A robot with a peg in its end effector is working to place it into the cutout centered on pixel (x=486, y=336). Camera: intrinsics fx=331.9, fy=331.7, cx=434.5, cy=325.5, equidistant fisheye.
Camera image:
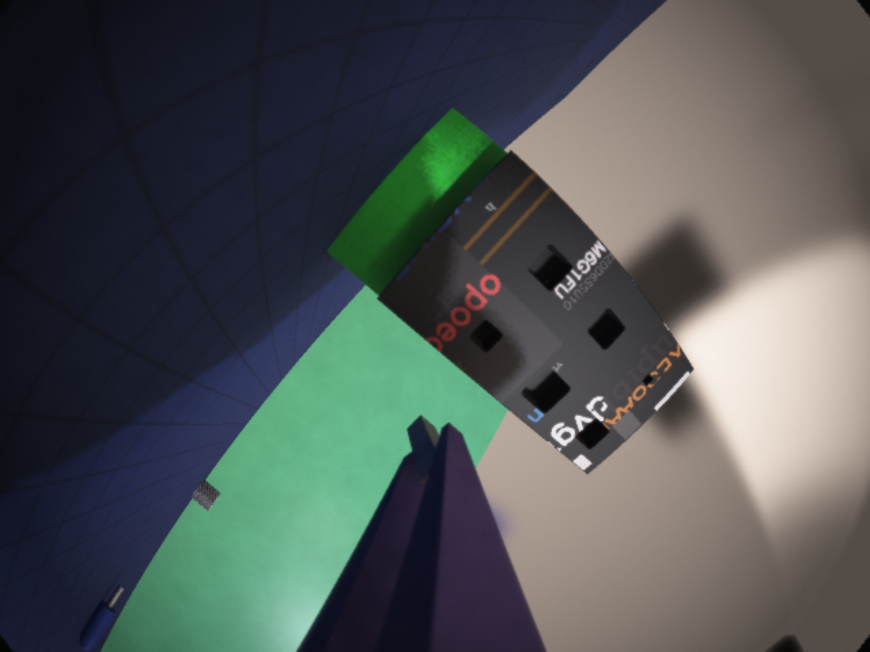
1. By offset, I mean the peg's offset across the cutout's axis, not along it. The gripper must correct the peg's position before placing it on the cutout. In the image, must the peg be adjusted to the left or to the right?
To the right

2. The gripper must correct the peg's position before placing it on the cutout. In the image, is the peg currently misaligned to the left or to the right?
To the left

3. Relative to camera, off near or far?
Far

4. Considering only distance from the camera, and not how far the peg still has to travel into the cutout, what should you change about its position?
Move it closer to the camera

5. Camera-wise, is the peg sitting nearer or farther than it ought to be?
farther

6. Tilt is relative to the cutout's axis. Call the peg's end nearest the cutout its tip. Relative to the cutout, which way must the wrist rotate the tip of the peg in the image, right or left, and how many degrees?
Right, 12 degrees

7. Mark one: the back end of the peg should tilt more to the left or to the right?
left

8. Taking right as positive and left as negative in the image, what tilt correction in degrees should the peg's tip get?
12°

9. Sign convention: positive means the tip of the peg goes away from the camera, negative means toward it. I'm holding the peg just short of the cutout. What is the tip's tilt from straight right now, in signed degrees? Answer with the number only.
13

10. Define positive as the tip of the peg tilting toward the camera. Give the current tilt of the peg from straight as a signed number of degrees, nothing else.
-13
